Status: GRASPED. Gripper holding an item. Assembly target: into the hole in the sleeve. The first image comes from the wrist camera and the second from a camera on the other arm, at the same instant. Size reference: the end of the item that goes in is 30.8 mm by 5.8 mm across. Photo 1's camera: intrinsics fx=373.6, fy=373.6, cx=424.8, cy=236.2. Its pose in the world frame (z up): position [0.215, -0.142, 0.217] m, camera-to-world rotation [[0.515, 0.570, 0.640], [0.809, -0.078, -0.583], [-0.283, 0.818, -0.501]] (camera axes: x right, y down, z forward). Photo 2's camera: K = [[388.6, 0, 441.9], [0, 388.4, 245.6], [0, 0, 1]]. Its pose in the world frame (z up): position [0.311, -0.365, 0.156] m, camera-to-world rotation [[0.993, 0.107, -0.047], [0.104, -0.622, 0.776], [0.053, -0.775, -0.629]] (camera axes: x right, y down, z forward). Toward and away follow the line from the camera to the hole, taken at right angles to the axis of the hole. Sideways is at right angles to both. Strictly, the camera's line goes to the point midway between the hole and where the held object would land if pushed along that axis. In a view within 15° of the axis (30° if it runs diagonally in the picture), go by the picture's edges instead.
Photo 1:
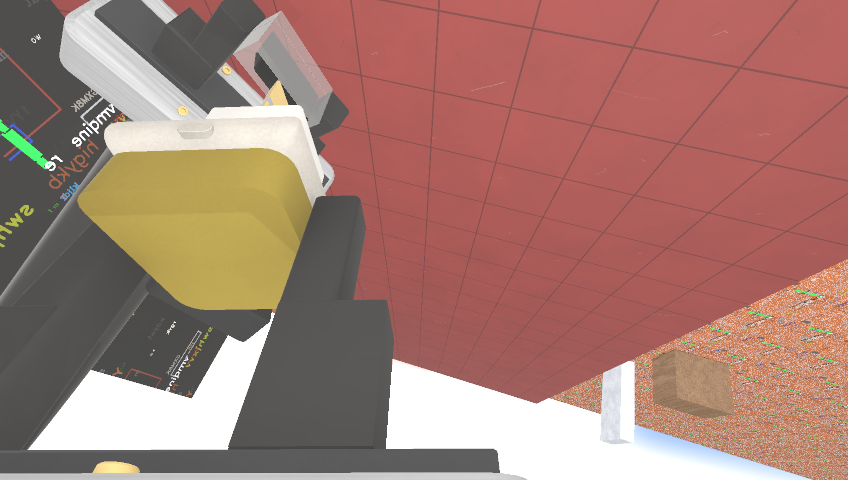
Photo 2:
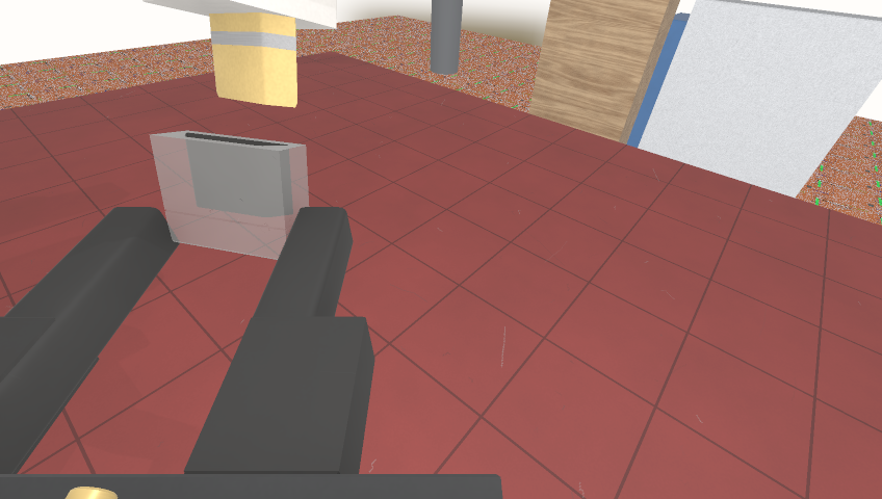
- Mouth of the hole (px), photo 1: (279, 91)
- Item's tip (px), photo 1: (285, 116)
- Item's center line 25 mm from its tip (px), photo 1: (268, 155)
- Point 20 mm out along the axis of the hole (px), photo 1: (263, 119)
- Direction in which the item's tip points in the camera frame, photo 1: [0.00, -0.76, 0.65]
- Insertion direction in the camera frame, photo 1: [0.04, -0.76, 0.65]
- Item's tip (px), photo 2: (250, 101)
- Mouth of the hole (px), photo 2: (229, 139)
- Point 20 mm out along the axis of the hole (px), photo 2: (219, 56)
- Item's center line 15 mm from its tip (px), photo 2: (246, 35)
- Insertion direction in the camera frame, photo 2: [-0.08, 0.92, 0.38]
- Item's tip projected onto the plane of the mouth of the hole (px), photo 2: (254, 141)
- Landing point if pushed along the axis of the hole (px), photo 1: (292, 102)
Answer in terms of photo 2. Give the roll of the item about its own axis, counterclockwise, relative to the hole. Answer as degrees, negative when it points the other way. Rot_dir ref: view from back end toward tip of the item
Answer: -22
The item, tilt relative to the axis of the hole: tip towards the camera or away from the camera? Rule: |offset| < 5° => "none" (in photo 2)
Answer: none
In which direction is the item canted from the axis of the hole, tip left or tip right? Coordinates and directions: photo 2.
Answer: Left
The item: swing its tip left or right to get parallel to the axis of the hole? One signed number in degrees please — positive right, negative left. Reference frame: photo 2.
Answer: 2
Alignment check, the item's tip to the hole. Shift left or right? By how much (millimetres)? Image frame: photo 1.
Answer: 6 mm left
